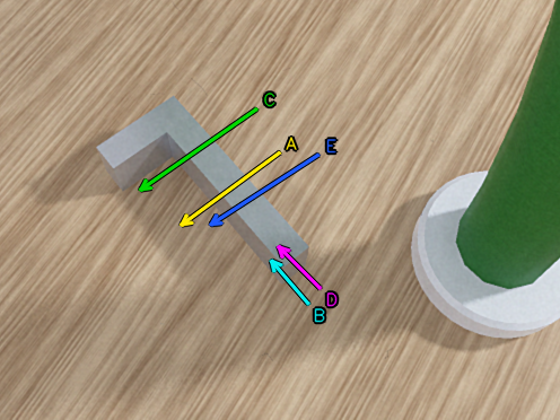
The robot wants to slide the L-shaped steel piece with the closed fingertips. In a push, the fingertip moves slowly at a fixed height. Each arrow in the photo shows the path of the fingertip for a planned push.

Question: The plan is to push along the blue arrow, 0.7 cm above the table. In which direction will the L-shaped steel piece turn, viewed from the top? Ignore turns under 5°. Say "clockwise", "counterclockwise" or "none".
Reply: clockwise
